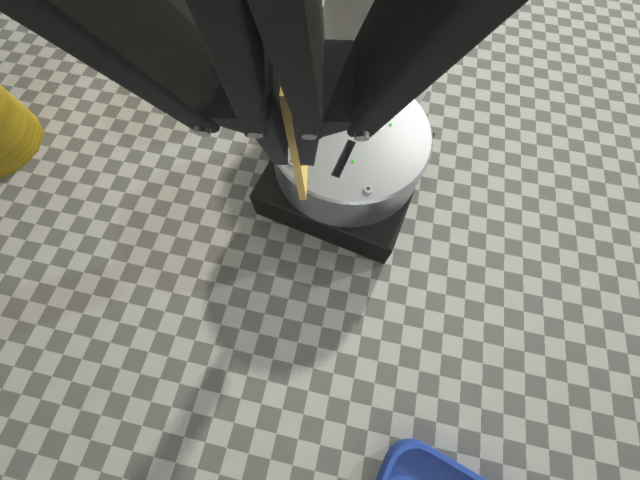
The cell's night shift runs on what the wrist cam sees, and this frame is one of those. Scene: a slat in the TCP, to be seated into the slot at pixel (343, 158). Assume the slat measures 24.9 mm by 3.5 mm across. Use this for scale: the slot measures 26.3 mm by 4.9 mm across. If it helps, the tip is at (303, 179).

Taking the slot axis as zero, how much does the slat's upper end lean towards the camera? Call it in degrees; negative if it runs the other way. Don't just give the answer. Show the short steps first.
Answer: If it were straight, the slat would be seen about 32° from end-on
It's seen about 34° from end-on
Its upper end leans 34 - 32 = 2° farther from the camera, so its tip points closer to the camera
Final answer: -2
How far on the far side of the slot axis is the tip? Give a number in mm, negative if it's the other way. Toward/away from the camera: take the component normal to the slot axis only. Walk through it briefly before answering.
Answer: Tip at (303, 179), slot at (343, 158)
Gap along the axis ≈ 3.6 mm
Pushed straight in, it lands at (304, 183)
Its miss has a component of 26.7 px closer to the camera
Scale that way ≈ 1.54 px/mm
Offset = 26.7 / 1.54 = 17.3 mm
Final answer: -17.3
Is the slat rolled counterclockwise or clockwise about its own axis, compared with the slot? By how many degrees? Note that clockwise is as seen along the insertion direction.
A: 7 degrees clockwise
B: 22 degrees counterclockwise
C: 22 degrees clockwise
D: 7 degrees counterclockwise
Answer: B
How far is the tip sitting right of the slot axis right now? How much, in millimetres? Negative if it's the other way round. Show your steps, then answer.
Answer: Tip at (303, 179), slot at (343, 158)
Gap along the axis ≈ 3.6 mm
Pushed straight in, it lands at (304, 183)
Its miss has a component of 38.6 px left
Scale that way ≈ 1.82 px/mm
Offset = 38.6 / 1.82 = 21.2 mm
Final answer: -21.2
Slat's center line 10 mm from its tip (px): (302, 168)
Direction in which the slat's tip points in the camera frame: [0.04, 0.39, 0.92]
